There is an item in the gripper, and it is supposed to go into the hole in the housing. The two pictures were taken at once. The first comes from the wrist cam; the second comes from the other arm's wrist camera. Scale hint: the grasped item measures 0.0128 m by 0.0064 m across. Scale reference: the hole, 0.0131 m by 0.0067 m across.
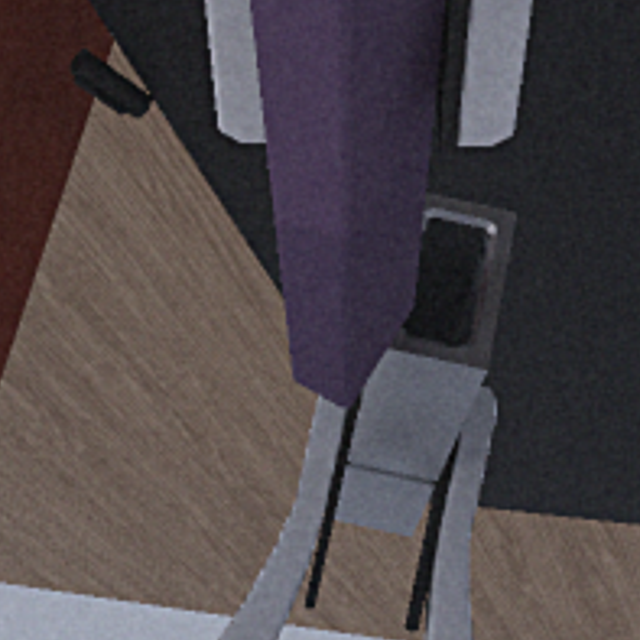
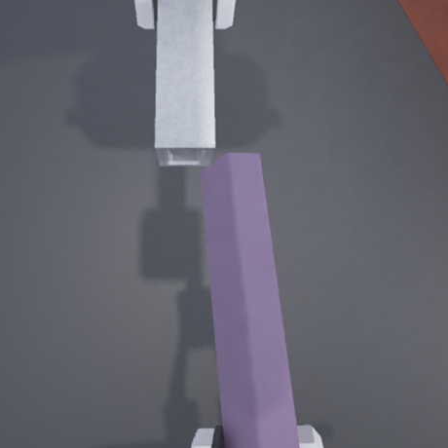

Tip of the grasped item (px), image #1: [353, 339]
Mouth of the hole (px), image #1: [448, 278]
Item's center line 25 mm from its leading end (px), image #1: [354, 224]
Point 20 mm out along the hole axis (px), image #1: [482, 177]
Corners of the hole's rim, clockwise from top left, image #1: [427, 212], [492, 226], [469, 346], [402, 330]
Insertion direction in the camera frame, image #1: [-0.08, 0.31, 0.95]
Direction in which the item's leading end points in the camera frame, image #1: [0.01, 0.28, 0.96]
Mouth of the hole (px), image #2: [185, 157]
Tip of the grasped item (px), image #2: [228, 163]
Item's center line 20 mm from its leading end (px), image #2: [241, 283]
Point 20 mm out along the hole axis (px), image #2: [185, 263]
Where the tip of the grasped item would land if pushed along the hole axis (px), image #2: [227, 145]
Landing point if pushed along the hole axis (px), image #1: [351, 351]

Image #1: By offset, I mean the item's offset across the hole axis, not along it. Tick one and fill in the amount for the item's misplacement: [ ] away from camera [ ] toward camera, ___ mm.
Toward camera, 10.2 mm

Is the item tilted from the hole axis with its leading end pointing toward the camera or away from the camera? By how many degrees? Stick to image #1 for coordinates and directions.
3 deg away

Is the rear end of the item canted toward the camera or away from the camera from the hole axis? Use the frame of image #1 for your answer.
Toward

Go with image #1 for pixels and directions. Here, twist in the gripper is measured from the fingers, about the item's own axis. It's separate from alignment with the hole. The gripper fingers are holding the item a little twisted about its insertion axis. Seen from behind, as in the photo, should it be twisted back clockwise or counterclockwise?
Counterclockwise

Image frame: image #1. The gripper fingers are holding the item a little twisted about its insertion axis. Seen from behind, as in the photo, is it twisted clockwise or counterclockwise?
Clockwise

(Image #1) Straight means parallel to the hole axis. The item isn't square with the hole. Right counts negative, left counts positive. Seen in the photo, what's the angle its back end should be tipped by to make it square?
-4°

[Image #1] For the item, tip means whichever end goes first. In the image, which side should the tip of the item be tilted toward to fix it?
Left

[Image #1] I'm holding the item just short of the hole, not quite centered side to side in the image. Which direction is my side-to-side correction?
Rightward.

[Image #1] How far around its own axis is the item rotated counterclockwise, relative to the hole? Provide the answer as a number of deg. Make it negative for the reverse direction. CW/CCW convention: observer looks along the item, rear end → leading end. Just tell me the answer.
-19
